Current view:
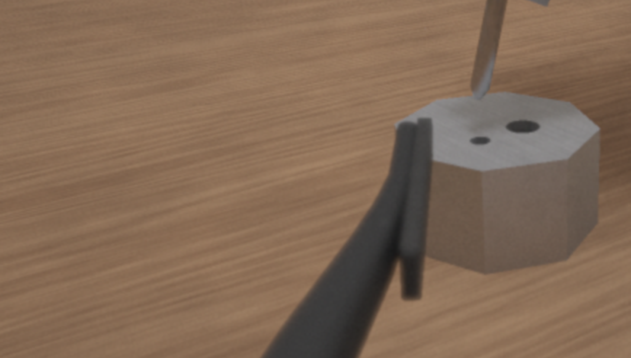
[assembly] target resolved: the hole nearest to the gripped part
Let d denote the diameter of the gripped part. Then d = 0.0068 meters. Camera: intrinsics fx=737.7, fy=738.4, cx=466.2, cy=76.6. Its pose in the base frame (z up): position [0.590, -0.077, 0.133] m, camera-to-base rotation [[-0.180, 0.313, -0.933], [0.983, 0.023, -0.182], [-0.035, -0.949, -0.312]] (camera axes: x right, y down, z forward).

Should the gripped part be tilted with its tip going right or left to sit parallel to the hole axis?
right
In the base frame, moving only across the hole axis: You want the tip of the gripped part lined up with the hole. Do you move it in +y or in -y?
+y
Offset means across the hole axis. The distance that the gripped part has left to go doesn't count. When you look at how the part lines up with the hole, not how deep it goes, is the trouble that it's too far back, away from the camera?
Yes
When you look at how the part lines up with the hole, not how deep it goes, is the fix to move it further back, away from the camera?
No
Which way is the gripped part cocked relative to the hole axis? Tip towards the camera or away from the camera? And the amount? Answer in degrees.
towards, 3 deg
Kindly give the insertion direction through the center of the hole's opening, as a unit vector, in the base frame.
[0.00, 0.00, -1.00]
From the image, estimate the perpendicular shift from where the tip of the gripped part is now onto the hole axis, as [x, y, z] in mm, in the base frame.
[4.8, 1.3, 0.0]
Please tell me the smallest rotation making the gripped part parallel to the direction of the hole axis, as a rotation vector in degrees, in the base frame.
[12, 5, 0]
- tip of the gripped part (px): [477, 98]
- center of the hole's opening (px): [480, 140]
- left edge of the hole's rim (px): [469, 141]
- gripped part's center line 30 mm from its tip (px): [494, 11]
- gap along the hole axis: 13.1 mm
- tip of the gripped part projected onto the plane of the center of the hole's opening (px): [478, 134]
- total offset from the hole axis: 5.0 mm
